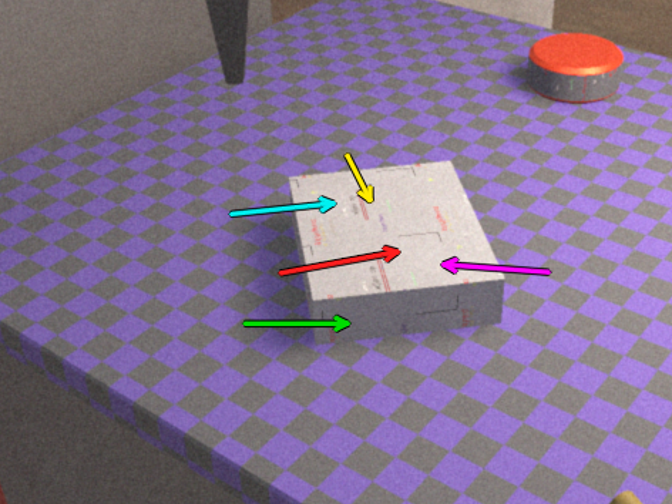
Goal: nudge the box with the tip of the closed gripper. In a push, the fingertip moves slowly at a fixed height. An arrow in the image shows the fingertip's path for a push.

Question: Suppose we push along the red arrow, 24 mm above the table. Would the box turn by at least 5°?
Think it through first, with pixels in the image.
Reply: The push goes from [280, 273] to [397, 251].
In the image, it goes mostly right.
The center of mass is at [388, 245]. Projected to the push's height, it's at [388, 239].
The push's line passes below the center of mass.
Pushing right, below the center of mass, turns it counterclockwise.
Answer: Yes
